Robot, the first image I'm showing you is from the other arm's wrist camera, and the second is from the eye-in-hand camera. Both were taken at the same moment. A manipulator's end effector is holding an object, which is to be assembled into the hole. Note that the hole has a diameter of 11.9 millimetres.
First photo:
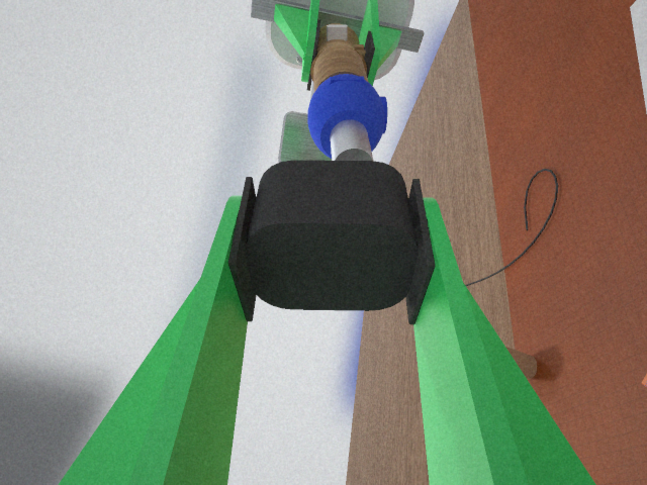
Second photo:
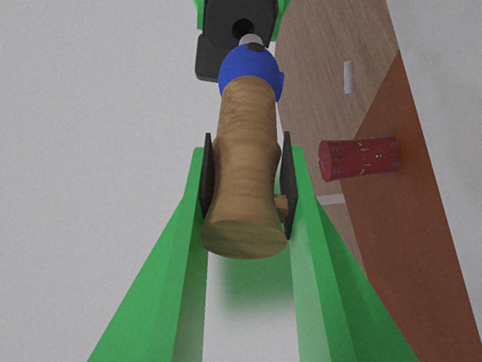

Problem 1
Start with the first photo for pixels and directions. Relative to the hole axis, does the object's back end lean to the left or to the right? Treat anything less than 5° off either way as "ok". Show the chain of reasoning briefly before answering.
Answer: Tip at [353, 166]
50 mm back along its center line: [342, 94]
If it were straight, that would be at [349, 87]
The difference has a component of 7.3 px to the left
At about 2.73 px/mm, that's 7.3 / 2.73 = 2.7 mm
Its back end leans asin(2.7 / 50) = 3° that way, so its tip points to the right
Answer: ok
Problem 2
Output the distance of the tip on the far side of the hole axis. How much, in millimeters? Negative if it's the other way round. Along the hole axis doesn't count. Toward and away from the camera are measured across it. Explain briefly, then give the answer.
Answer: Tip at [353, 166], hole at [343, 199]
Gap along the axis ≈ 17.5 mm
Pushed straight in, it lands at [355, 206]
Its miss has a component of 8.1 px further from the camera
Scale that way ≈ 3.15 px/mm
Offset = 8.1 / 3.15 = 2.6 mm
Answer: +2.6
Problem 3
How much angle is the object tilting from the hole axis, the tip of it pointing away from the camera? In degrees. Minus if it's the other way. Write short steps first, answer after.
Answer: Tip at [353, 166]
50 mm back along its center line: [342, 94]
If it were straight, that would be at [349, 87]
The difference has a component of 6.5 px further from the camera
At about 2.64 px/mm, that's 6.5 / 2.64 = 2.5 mm
Its back end leans asin(2.5 / 50) = 3° that way, so its tip points nearer to the camera
Answer: -3
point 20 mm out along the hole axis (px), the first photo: [342, 153]
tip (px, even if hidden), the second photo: [250, 45]
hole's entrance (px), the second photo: [243, 30]
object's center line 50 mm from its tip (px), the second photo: [248, 109]
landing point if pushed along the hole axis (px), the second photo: [250, 27]
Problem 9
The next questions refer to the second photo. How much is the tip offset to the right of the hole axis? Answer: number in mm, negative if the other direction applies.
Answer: +3.5
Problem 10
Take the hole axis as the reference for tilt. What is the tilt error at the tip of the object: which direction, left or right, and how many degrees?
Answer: Right, 2°
